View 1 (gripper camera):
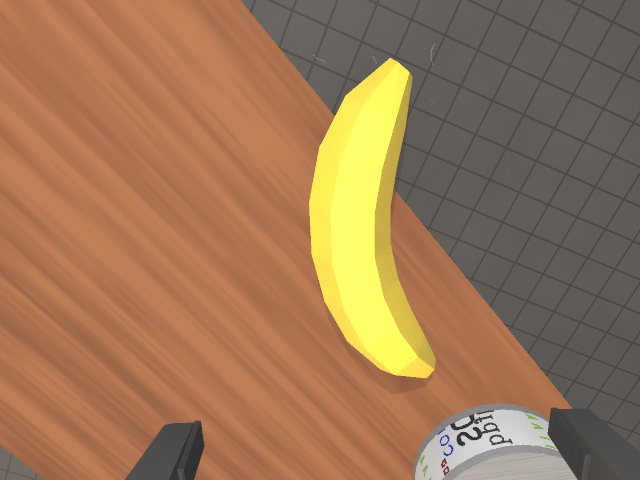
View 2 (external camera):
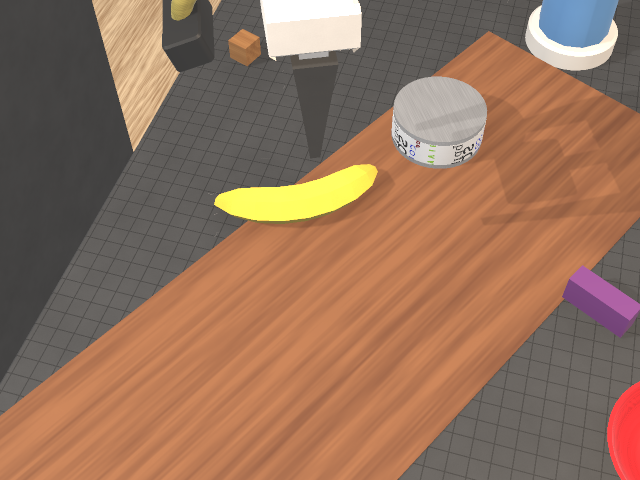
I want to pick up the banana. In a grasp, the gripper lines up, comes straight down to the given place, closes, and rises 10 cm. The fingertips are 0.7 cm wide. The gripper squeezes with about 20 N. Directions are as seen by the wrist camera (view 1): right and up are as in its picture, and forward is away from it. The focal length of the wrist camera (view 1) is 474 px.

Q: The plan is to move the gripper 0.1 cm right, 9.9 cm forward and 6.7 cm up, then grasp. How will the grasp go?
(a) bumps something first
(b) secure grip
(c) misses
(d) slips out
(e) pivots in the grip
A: b

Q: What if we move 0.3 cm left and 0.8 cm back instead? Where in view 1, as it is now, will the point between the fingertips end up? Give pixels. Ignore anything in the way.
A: [363, 441]

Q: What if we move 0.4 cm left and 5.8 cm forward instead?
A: [343, 360]

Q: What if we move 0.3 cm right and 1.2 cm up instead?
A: [388, 371]

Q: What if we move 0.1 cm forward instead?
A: [375, 425]

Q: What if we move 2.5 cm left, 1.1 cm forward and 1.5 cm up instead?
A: [267, 348]

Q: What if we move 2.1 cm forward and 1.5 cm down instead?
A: [365, 451]
